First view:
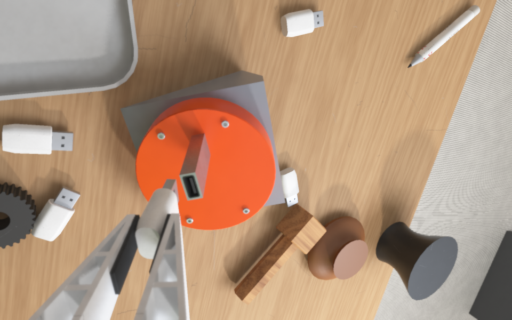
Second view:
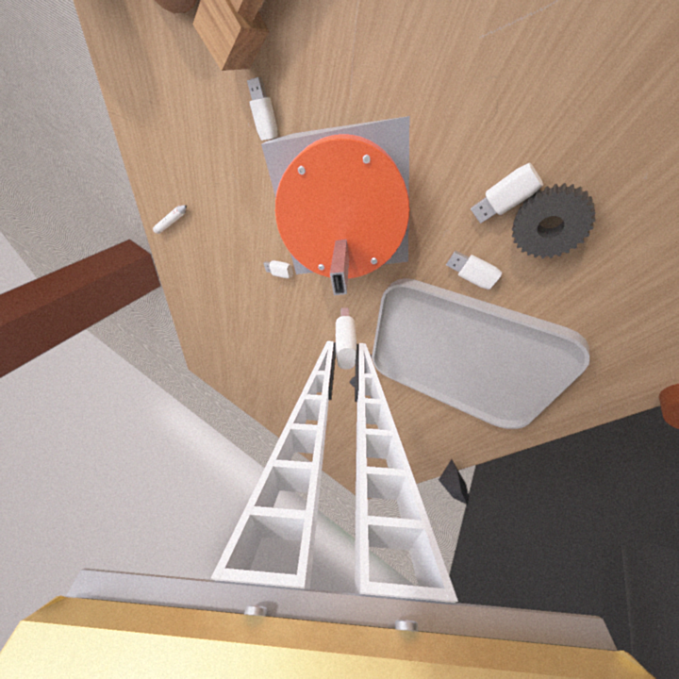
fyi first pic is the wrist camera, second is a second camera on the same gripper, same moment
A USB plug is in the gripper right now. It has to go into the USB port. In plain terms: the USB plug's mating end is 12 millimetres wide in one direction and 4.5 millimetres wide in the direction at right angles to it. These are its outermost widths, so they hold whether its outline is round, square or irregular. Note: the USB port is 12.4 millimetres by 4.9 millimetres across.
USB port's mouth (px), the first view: (191, 186)
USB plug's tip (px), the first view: (172, 189)
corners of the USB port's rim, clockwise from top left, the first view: (183, 177), (192, 175), (198, 195), (189, 197)
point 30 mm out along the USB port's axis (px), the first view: (182, 221)
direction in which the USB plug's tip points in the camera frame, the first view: [0.03, -0.47, 0.88]
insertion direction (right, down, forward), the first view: [-0.04, -0.46, 0.89]
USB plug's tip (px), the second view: (344, 315)
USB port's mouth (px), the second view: (338, 284)
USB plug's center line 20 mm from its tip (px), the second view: (345, 337)
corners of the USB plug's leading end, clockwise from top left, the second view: (341, 307), (348, 307), (347, 323), (340, 323)
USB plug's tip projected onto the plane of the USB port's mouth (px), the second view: (345, 298)
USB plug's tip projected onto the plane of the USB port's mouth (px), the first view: (179, 169)
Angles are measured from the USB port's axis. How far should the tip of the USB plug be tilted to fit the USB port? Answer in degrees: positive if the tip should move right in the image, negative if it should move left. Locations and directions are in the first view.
-4°
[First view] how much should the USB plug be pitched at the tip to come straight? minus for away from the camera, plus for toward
-2°
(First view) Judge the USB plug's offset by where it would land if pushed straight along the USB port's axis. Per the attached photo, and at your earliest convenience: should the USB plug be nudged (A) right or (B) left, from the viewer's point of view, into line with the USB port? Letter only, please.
A
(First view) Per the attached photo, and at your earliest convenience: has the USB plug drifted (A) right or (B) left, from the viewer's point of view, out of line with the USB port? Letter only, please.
B
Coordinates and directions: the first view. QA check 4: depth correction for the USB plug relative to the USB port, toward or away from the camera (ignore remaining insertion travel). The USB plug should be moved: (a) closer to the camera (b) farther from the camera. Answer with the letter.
b
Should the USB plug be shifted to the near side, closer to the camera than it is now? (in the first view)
No
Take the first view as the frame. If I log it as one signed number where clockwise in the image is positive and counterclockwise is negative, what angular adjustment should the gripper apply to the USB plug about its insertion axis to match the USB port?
-10°
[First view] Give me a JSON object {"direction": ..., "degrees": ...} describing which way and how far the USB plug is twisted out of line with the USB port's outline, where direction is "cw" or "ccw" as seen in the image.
{"direction": "cw", "degrees": 10}
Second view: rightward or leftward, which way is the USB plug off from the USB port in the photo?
rightward
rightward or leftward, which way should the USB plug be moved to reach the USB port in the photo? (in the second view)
leftward
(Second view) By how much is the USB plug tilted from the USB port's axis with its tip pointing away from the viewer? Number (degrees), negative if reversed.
1
